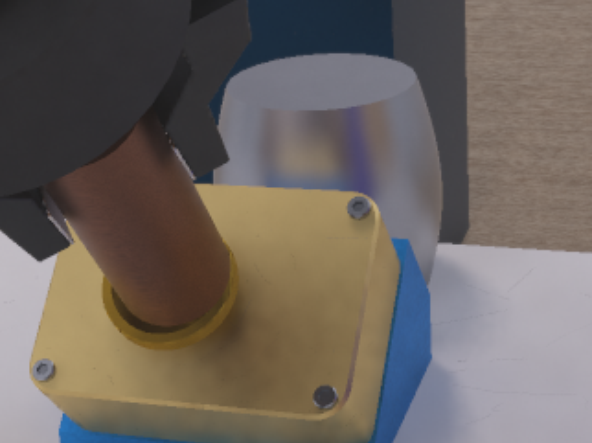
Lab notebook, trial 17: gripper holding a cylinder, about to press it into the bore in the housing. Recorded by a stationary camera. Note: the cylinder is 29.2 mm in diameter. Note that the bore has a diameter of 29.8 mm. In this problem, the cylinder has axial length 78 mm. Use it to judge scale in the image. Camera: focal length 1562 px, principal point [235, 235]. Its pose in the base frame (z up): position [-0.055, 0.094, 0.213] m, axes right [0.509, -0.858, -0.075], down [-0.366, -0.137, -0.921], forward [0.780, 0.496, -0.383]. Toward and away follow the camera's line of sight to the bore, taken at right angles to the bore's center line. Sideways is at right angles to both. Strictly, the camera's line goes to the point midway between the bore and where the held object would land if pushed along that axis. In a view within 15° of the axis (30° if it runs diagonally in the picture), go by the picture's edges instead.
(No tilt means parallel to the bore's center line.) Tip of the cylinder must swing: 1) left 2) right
2

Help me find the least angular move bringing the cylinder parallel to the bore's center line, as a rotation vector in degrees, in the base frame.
[-1, -2, -1]

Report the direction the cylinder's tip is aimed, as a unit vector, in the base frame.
[0.62, 0.17, -0.77]

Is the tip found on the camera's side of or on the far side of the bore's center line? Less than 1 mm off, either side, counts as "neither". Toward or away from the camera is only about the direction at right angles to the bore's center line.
camera's side
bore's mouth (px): [167, 279]
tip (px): [173, 272]
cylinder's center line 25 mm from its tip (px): [146, 226]
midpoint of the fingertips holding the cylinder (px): [116, 174]
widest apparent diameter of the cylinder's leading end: 117 px
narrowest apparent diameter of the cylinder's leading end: 100 px
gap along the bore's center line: 5.3 mm
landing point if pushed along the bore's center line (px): [180, 281]
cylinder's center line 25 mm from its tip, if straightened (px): [141, 228]
